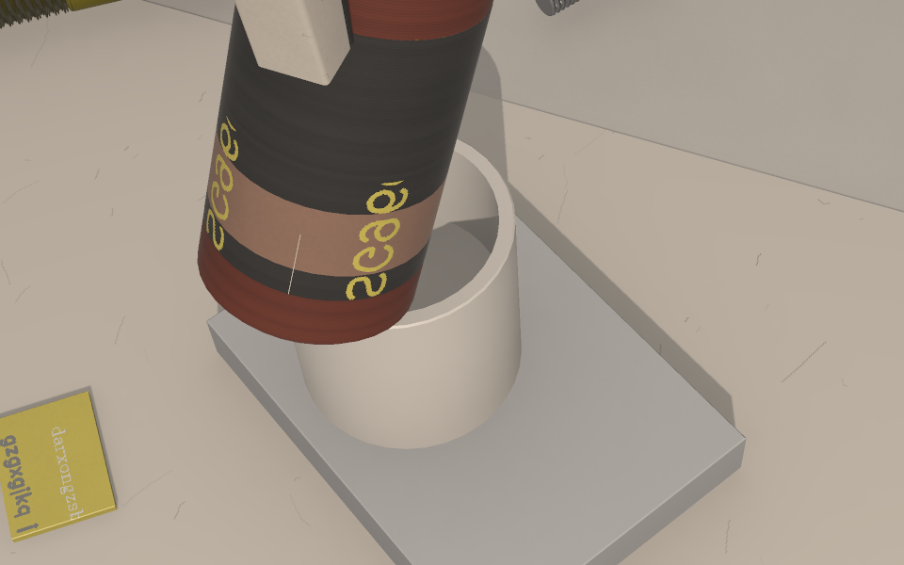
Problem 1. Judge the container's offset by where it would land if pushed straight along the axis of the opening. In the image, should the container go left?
No

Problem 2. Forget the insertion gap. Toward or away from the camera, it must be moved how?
Away from the camera

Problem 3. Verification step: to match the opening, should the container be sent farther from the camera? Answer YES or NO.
YES

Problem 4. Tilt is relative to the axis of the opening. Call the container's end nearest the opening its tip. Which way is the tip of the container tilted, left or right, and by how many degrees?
Left, 19 degrees

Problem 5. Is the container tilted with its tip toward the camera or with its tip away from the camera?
It's tilted 14° with its tip toward the camera.
